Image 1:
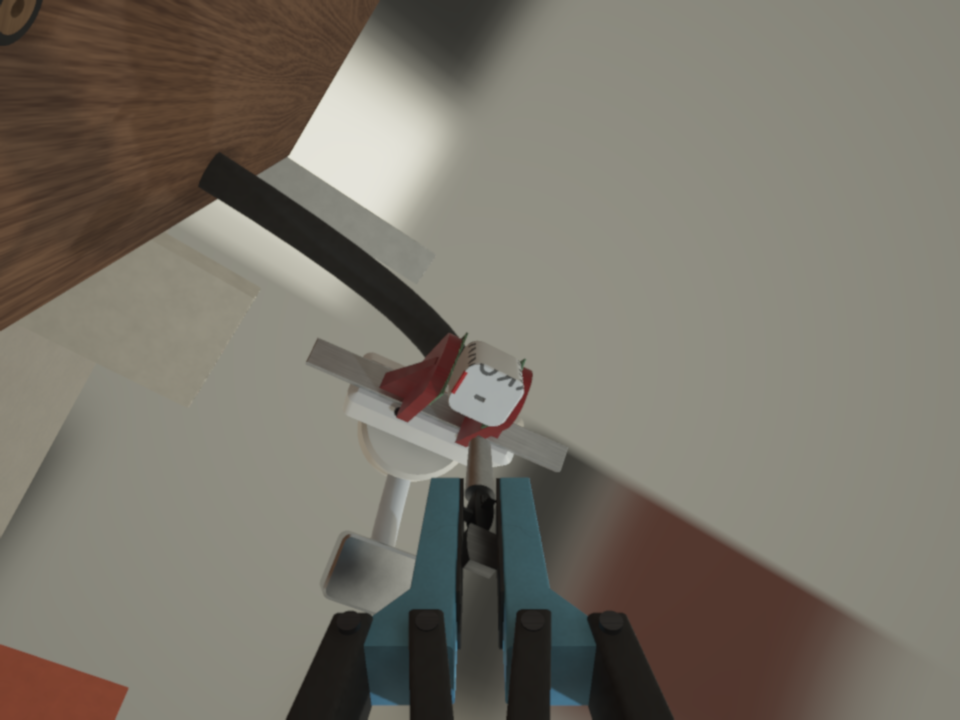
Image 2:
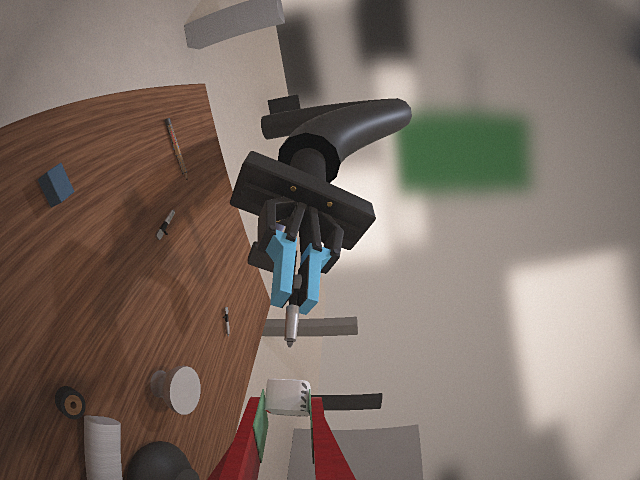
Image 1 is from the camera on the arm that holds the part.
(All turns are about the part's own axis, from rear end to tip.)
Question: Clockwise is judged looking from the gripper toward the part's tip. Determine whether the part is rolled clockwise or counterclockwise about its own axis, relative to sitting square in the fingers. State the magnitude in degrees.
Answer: Clockwise, 29°
